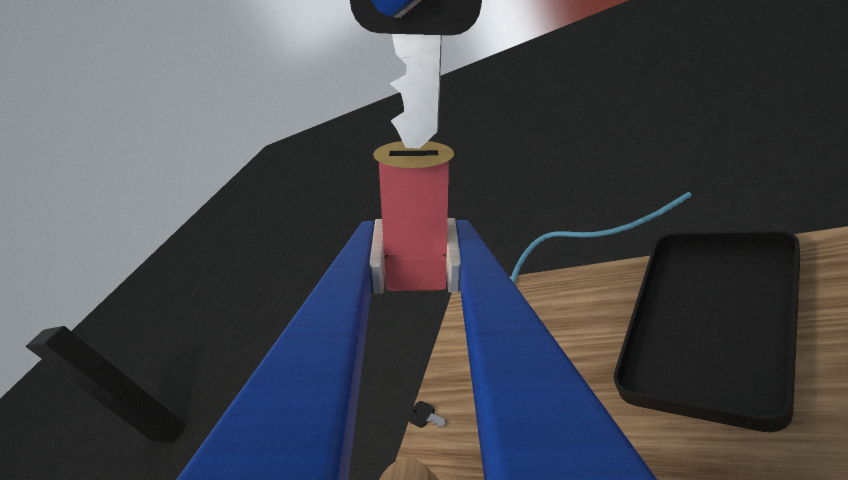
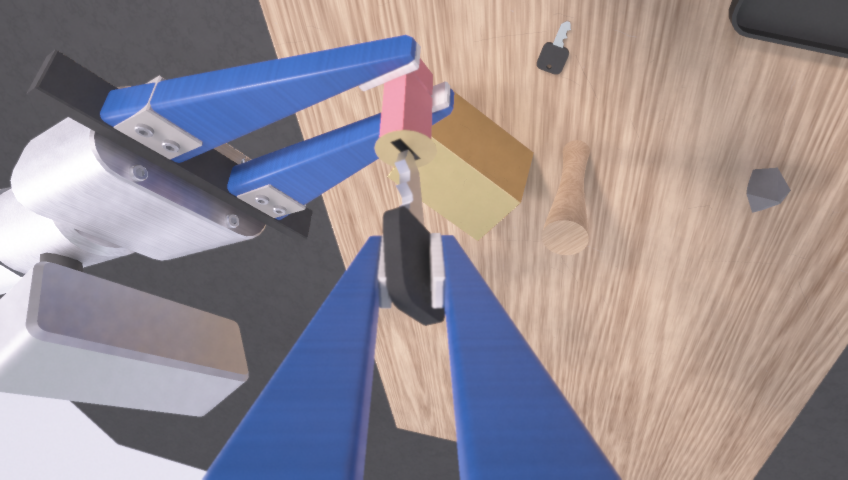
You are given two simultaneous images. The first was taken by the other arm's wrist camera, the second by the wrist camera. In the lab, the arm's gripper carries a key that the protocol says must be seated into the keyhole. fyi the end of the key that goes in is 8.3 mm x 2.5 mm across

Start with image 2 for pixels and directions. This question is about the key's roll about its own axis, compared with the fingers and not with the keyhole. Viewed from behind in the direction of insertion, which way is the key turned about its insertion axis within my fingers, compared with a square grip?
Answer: Anticlockwise
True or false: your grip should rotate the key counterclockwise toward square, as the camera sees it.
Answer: False
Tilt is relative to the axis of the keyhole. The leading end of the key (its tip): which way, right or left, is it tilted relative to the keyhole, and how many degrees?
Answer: Left, 6°
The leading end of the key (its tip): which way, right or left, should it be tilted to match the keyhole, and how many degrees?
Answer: Right, 6°
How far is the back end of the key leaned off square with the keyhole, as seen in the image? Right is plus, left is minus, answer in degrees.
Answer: 6°
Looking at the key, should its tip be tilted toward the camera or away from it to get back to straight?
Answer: toward
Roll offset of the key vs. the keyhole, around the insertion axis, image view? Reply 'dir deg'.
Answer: cw 8
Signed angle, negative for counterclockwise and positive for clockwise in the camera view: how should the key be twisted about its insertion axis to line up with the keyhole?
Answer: -8°
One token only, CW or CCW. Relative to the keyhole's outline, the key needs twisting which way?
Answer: CCW
